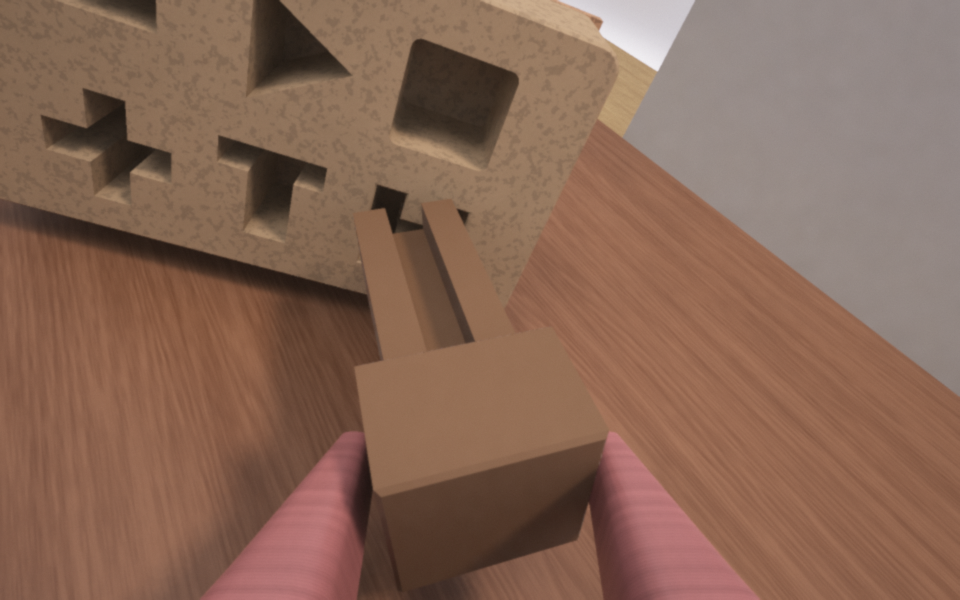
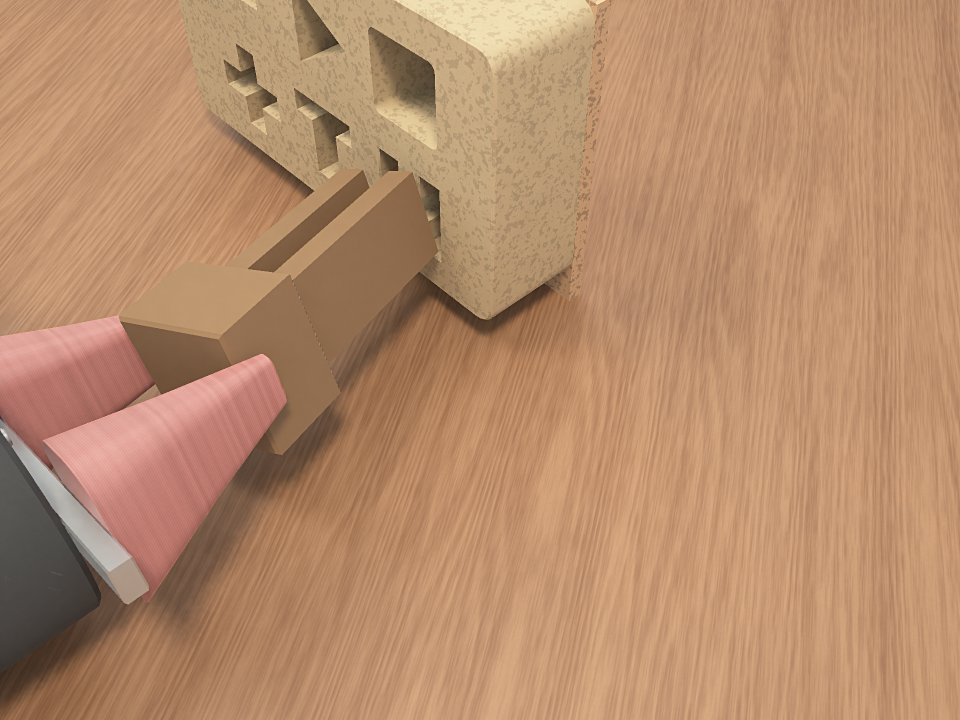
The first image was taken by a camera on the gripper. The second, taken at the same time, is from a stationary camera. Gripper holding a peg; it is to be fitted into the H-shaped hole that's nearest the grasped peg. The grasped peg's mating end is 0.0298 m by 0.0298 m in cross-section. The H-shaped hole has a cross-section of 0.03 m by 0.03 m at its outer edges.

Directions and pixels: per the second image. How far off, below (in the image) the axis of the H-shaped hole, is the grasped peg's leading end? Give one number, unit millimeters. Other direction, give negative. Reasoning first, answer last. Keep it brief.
Tip at (392, 208), H-shaped hole at (409, 205)
Gap along the axis ≈ 6.4 mm
Pushed straight in, it lands at (406, 199)
Its miss has a component of 6.3 px up in the image
Scale that way ≈ 3.03 px/mm
Offset = 6.3 / 3.03 = 2.1 mm
Final answer: -2.1

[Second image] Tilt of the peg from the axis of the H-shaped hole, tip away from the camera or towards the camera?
Away

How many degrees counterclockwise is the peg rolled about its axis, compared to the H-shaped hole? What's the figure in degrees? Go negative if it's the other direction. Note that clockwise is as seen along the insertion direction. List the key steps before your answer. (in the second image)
Across its tip, its midline runs from (379, 171) to (404, 243)
Matched to the H-shaped hole, that would run from (390, 174) to (393, 240)
So it's rolled about 19° counterclockwise
Final answer: 19

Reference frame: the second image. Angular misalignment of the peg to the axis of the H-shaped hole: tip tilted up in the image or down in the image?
Up
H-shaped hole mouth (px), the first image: (411, 238)
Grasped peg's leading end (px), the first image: (406, 243)
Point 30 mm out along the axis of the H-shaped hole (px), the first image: (401, 294)
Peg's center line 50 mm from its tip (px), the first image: (442, 356)
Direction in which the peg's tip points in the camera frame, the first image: [-0.28, -0.64, 0.71]
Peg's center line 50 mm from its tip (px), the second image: (298, 294)
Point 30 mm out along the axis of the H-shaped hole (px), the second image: (338, 246)
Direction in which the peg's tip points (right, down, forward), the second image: [0.51, -0.61, 0.61]
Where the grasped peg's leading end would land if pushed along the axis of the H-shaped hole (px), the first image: (408, 233)
